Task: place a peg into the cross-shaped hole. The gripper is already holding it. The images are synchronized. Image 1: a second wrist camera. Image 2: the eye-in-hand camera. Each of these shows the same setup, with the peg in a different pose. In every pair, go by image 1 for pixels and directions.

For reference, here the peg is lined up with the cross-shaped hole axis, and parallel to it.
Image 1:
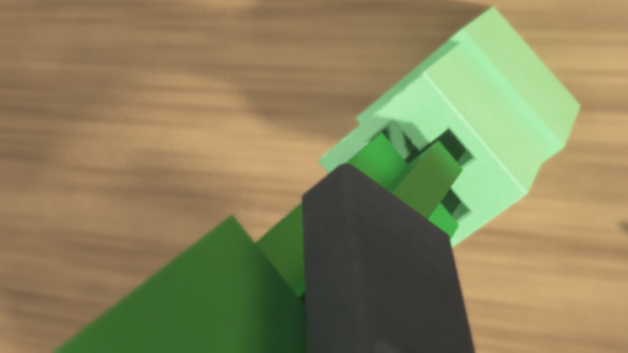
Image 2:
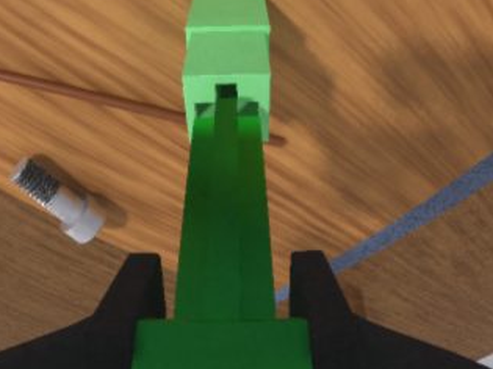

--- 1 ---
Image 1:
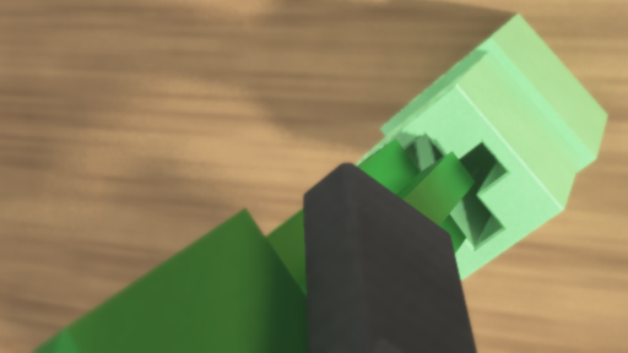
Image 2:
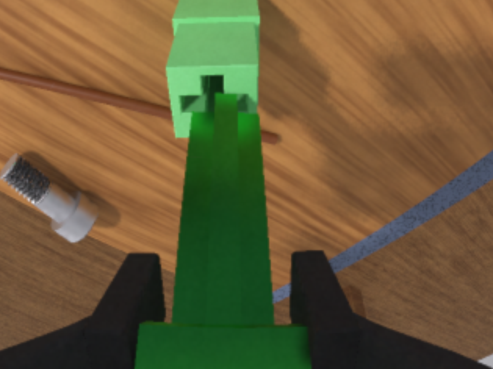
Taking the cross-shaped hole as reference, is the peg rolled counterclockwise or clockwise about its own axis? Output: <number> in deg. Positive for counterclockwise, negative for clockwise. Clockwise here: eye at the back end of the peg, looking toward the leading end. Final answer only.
-4
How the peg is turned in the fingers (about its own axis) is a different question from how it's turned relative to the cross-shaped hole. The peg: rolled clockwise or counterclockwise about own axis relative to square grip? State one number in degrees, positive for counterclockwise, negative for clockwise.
-4
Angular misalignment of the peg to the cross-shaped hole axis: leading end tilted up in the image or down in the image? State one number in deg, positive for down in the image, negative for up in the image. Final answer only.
2
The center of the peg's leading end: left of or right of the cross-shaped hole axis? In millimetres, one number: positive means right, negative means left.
-4.6
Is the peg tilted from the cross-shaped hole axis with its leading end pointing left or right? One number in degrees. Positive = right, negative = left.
2
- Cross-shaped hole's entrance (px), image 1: [448, 191]

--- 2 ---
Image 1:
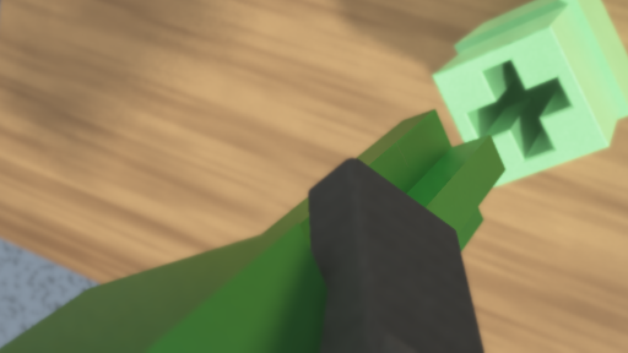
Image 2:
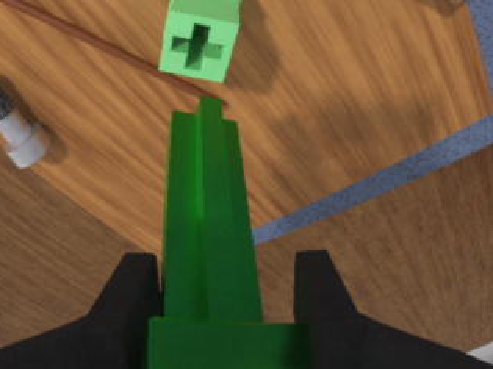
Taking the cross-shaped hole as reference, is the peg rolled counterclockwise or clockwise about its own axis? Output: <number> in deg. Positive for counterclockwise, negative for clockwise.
-2
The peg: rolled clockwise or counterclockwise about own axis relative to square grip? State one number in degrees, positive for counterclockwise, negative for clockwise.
-18
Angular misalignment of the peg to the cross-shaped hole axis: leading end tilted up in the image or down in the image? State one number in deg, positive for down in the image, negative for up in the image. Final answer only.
-2
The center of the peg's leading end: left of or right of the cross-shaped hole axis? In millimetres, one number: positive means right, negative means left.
-5.0
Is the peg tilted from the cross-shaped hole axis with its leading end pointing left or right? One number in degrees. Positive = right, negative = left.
3
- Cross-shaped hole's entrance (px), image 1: [517, 110]

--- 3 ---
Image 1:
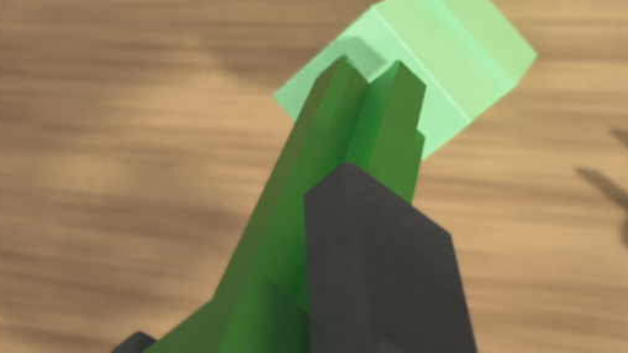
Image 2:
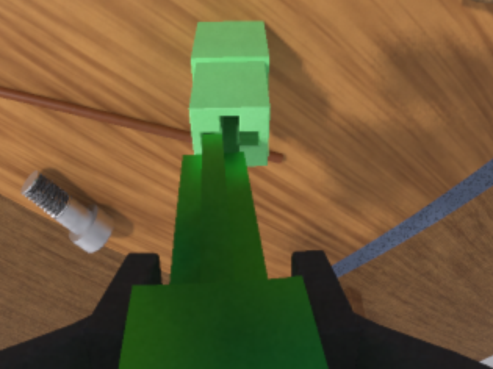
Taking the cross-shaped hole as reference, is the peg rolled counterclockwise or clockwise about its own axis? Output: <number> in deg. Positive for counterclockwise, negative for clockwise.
0
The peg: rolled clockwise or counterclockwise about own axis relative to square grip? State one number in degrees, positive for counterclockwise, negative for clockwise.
1
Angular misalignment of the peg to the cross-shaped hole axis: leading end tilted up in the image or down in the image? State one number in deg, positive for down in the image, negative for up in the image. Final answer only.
-14
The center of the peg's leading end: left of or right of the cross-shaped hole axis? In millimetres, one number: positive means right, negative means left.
4.3
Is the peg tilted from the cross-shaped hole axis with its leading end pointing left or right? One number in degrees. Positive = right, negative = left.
-8
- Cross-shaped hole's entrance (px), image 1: [367, 108]

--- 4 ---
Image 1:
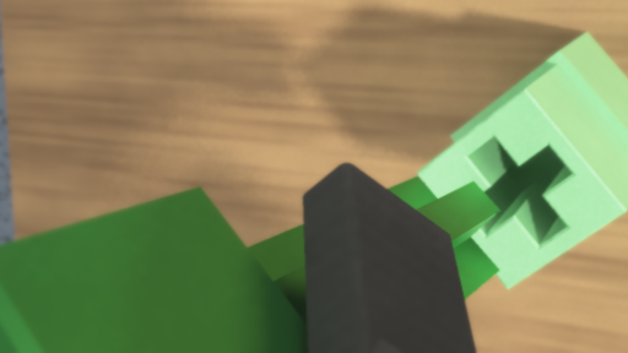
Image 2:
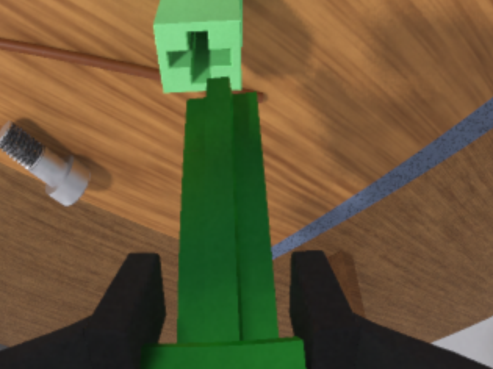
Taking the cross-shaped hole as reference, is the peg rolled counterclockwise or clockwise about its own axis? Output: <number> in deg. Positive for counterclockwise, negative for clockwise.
6
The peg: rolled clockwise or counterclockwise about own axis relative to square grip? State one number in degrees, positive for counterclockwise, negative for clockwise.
6
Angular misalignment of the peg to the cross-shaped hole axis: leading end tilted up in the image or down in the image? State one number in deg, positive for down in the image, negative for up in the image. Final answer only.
5
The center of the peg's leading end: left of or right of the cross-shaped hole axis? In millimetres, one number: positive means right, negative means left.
-7.2
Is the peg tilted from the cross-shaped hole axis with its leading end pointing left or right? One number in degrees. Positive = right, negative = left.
4
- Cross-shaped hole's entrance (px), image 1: [515, 191]
